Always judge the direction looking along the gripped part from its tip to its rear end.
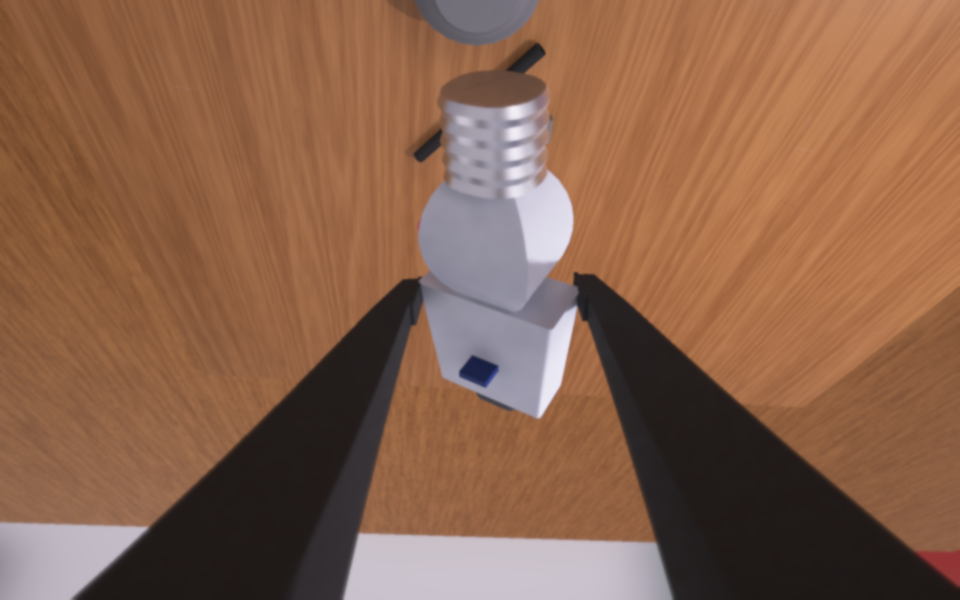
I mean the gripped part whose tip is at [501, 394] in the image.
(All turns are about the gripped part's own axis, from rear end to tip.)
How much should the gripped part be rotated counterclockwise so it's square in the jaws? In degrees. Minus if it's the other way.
-30
